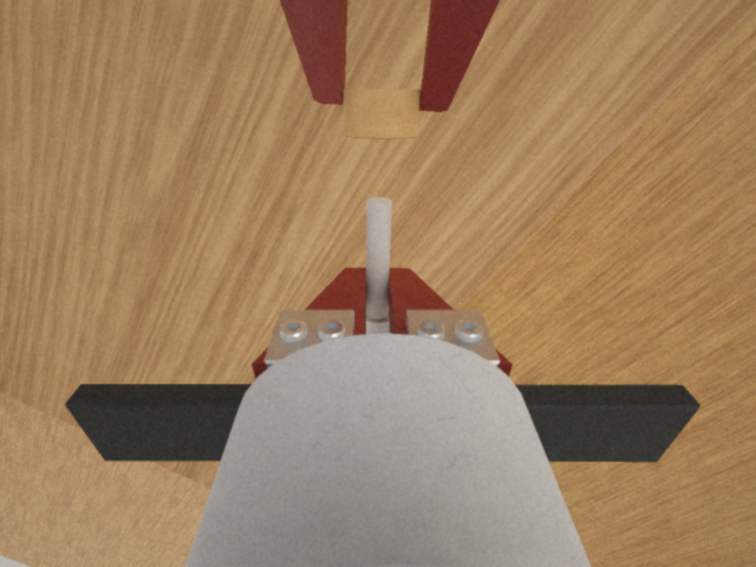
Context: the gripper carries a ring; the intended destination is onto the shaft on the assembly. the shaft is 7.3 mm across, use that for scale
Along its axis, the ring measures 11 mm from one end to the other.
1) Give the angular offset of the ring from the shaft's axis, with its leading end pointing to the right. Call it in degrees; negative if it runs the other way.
+0.3
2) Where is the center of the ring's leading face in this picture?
[380, 136]
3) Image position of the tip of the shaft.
[379, 200]
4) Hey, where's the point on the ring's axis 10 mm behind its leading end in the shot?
[381, 94]
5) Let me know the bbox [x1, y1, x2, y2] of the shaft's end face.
[366, 197, 391, 203]
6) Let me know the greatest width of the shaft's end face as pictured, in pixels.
25
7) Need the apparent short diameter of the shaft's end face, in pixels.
6
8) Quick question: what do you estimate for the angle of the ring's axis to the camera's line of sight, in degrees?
85.7
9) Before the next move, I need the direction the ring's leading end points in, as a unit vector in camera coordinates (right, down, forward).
[-0.01, 0.89, 0.45]
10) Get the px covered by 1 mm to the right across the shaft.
3.5
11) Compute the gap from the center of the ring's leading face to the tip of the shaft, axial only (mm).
17.2
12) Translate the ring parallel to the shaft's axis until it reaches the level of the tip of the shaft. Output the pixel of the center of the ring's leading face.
[379, 200]
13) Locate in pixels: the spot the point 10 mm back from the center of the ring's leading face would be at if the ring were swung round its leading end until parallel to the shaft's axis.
[381, 94]
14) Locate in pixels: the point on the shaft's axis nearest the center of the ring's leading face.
[380, 135]
